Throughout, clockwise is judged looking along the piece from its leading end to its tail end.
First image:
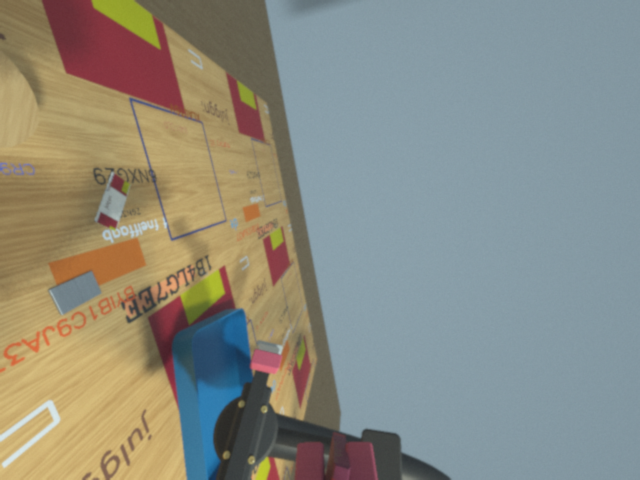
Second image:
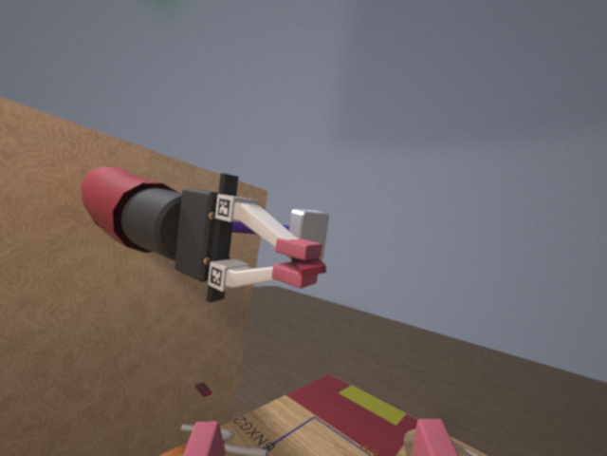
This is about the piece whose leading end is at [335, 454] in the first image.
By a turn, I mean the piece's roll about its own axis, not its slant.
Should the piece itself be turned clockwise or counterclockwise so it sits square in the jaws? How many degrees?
clockwise, 14.8 degrees
